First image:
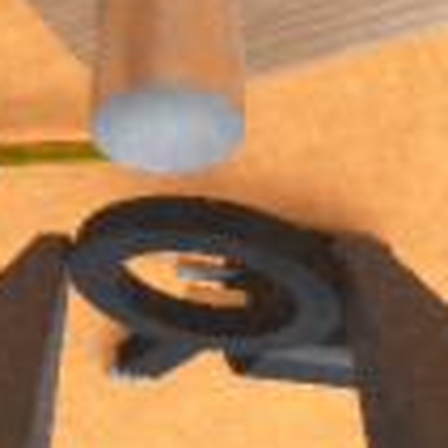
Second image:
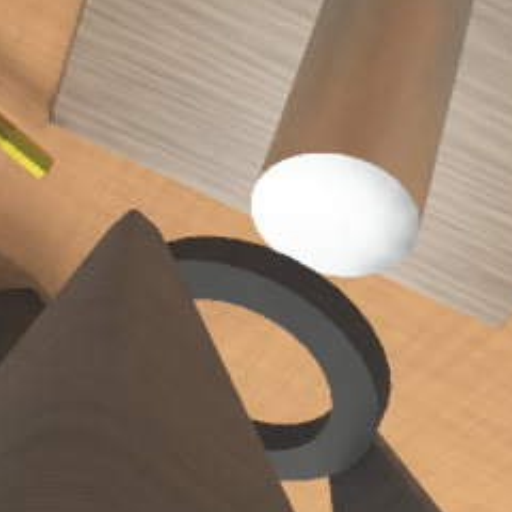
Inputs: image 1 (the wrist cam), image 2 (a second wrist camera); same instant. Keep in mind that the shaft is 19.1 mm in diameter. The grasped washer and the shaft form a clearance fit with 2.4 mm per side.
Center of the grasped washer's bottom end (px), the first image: (209, 264)
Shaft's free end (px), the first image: (167, 130)
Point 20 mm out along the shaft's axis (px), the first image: (166, 279)
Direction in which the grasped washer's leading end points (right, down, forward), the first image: [0.18, -0.83, 0.52]
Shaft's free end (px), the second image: (333, 218)
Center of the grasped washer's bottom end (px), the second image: (249, 352)
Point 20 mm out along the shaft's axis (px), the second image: (292, 354)
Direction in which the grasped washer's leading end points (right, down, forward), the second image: [0.45, -0.68, 0.58]
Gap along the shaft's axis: 10.8 mm
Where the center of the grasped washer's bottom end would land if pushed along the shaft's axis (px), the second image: (271, 286)
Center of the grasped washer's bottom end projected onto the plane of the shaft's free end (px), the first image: (208, 192)

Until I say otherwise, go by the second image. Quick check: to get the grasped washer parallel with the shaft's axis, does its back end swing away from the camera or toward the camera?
Away

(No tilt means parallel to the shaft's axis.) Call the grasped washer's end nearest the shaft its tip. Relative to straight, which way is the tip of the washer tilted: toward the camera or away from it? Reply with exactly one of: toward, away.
away

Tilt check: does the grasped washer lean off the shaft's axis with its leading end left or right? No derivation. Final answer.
Right

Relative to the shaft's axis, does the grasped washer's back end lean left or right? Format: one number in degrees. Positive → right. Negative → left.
-9

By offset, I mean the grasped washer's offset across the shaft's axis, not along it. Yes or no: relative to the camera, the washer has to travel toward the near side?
Yes

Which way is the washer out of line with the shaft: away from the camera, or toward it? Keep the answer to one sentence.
It is out of line away from the camera.

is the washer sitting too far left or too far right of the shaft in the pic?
too far left

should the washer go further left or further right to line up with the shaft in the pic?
further right

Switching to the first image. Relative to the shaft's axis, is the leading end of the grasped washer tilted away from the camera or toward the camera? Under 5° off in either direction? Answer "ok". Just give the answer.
ok

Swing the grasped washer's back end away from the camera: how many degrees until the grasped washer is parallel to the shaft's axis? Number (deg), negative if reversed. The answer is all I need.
-1
